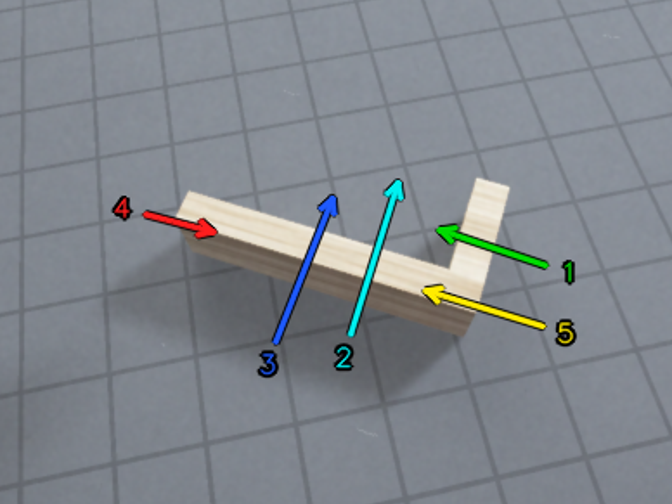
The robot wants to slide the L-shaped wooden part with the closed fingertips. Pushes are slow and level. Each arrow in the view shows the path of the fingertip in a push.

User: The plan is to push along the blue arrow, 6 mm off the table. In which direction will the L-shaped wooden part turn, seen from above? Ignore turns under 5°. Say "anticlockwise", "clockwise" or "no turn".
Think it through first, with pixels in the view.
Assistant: The push goes from (275, 342) to (332, 198).
In the view, it goes mostly up.
The center of mass is at (365, 259). Projected to the push's height, it's at (365, 268).
The push's line passes left of the center of mass.
Pushing up, left of the center of mass, turns it clockwise.
Answer: clockwise
